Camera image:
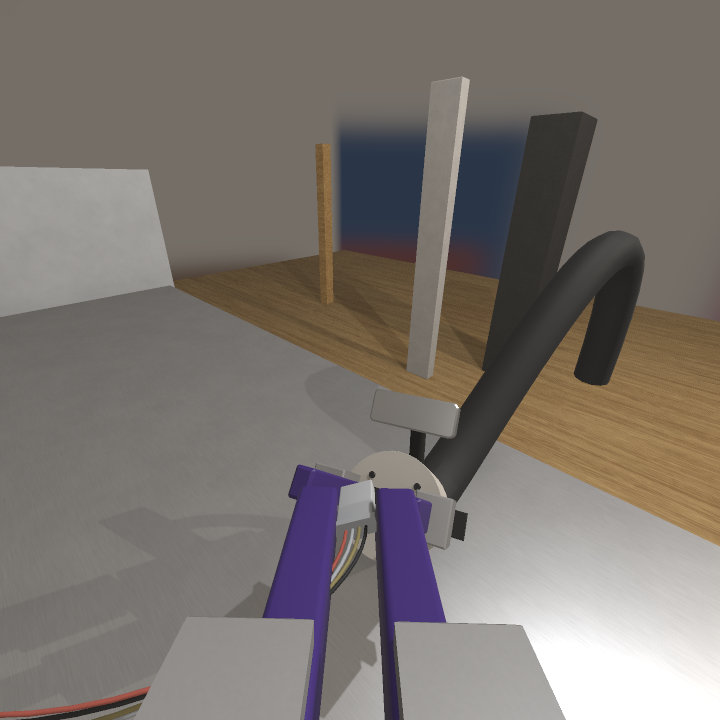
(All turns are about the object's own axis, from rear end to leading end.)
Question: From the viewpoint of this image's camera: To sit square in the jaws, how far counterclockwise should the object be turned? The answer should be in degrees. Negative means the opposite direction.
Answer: -18
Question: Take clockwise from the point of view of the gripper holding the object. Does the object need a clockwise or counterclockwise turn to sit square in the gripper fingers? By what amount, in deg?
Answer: 18 degrees clockwise
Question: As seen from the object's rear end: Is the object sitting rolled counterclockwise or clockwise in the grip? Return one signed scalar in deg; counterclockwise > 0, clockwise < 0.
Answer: 18
